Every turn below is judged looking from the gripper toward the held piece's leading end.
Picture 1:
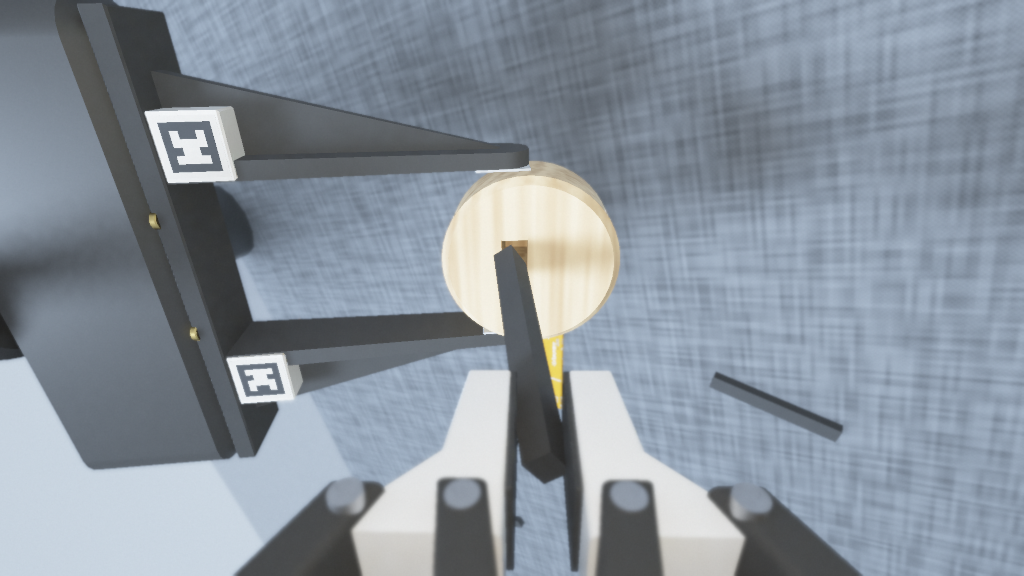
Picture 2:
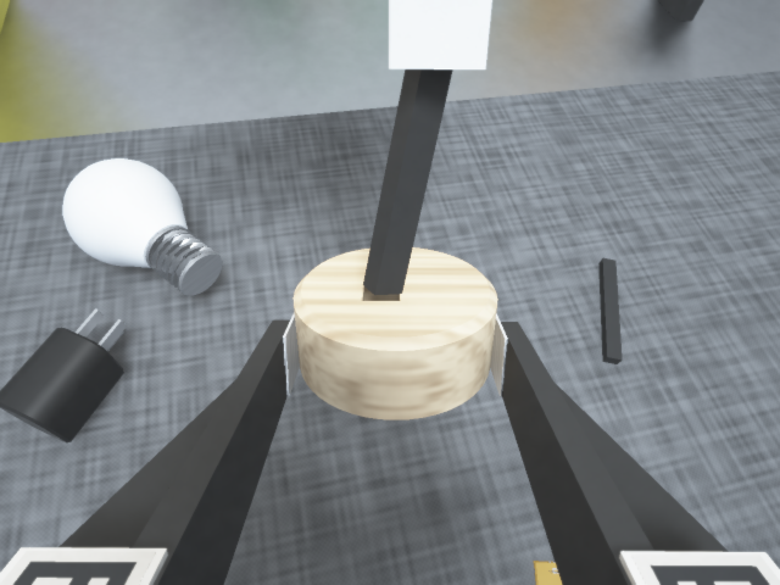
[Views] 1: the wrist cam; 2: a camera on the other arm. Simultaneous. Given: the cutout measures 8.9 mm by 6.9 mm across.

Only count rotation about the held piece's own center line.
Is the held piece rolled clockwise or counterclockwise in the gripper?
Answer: counterclockwise
